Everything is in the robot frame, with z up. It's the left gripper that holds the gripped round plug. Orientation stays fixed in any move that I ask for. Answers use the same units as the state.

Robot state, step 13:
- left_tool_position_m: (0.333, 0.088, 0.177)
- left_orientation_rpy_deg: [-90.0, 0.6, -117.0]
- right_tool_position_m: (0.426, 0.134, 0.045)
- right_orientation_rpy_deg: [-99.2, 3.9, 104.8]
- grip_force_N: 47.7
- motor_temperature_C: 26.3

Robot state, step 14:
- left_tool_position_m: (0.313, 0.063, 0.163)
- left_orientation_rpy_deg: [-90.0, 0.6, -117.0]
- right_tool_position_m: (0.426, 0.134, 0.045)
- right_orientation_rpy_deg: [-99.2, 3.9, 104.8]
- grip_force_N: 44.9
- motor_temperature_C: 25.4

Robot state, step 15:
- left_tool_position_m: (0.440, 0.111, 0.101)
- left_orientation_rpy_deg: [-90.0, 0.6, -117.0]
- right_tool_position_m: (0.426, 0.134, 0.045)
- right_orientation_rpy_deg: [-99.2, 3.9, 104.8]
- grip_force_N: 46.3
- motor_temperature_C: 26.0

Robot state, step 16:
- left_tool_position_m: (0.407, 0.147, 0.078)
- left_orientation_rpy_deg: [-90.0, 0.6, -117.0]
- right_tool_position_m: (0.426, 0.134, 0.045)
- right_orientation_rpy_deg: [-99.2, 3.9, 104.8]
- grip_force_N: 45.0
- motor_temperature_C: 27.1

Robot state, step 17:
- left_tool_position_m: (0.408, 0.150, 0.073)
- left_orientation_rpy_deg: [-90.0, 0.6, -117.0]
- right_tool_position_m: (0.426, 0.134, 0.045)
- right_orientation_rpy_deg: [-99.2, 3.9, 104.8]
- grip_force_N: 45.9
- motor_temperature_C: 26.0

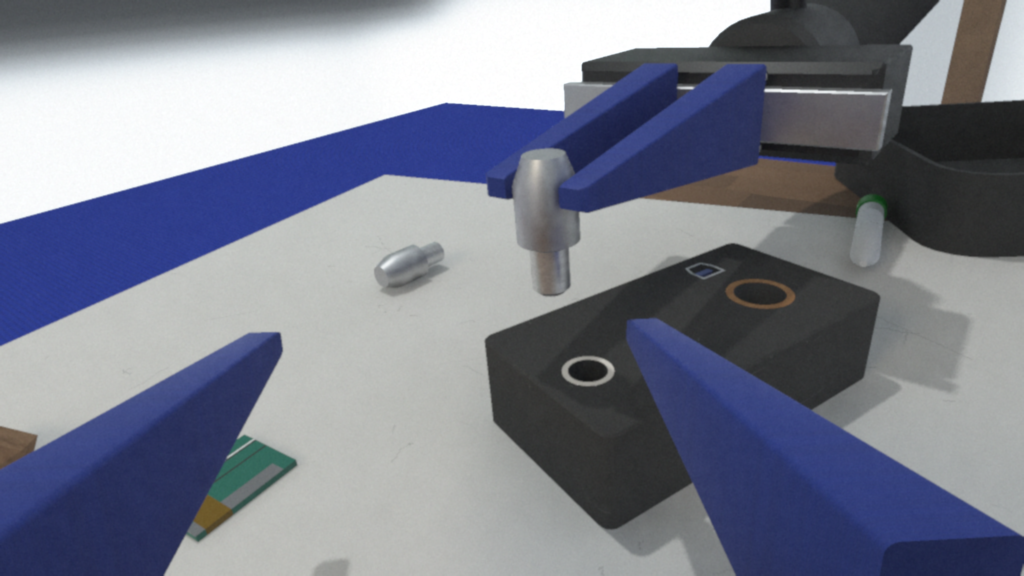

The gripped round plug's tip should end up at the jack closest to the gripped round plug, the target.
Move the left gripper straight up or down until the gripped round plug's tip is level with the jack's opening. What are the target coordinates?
(0.408, 0.150, 0.052)
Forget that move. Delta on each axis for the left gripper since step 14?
(0.095, 0.087, -0.090)
